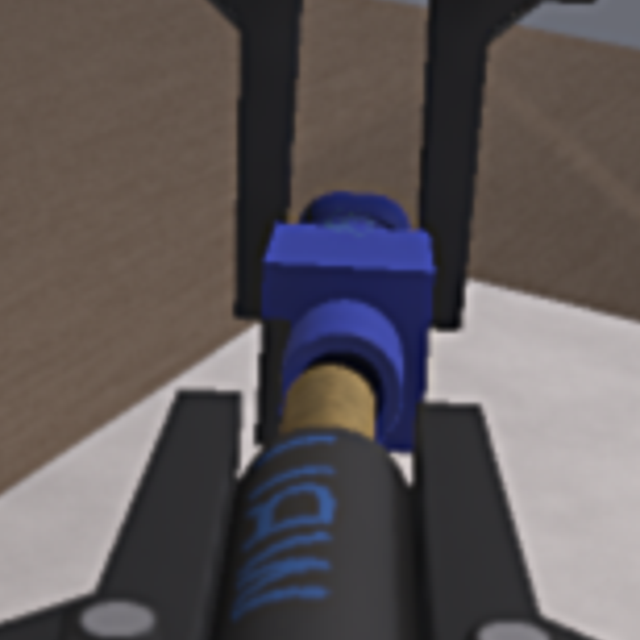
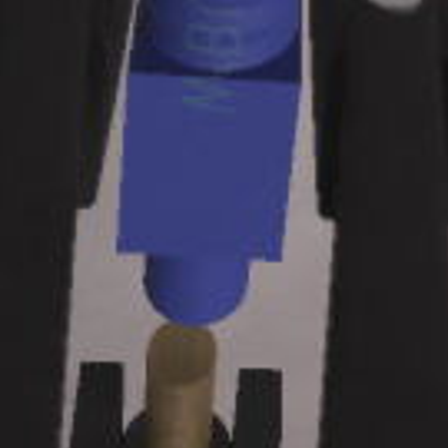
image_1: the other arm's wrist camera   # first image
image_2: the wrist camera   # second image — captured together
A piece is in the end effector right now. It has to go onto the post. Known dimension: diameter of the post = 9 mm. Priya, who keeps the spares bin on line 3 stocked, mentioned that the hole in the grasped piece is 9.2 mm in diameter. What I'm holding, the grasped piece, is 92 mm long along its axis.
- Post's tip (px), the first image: (329, 410)
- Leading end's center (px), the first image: (340, 394)
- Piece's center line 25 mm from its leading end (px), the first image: (345, 340)
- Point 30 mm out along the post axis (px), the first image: (334, 311)
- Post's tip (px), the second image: (182, 351)
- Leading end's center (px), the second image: (195, 281)
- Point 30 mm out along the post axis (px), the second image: (192, 199)
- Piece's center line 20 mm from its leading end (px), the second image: (206, 161)
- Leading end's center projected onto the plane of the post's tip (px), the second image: (192, 333)
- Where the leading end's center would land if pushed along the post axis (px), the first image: (338, 434)
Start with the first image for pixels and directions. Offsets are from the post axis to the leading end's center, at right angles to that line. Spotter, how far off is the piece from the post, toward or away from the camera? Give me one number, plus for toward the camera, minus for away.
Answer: -2.4 mm
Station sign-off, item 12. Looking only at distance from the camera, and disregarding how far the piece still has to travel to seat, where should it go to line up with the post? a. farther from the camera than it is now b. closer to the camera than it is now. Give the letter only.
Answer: b
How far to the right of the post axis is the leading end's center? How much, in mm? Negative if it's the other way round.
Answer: 1.1
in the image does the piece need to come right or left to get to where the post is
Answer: left
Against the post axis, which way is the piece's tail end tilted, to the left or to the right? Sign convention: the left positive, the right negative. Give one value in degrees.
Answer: -1
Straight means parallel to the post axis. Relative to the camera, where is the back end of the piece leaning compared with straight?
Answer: Away from the camera
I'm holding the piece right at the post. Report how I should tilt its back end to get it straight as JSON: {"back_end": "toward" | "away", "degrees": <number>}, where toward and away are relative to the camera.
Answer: {"back_end": "toward", "degrees": 7}
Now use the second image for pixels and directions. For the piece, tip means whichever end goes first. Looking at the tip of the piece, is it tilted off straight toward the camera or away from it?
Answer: Toward
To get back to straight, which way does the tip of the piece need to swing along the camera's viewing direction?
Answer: Away from the camera
